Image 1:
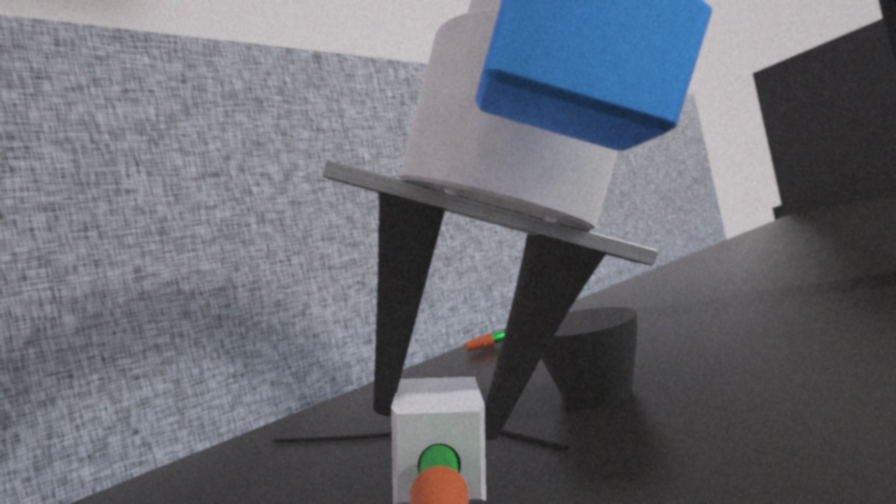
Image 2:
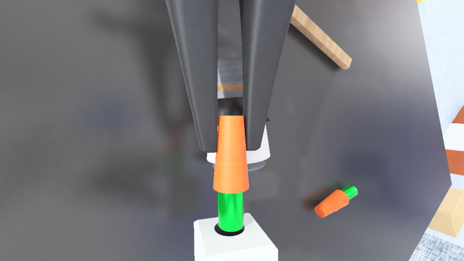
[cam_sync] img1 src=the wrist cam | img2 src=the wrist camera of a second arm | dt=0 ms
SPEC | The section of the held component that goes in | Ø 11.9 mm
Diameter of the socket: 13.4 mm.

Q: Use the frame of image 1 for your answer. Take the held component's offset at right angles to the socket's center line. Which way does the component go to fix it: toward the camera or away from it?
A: Away from the camera, 2 mm.
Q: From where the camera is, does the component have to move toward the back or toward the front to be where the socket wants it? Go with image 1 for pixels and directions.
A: back
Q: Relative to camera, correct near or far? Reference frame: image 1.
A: Far
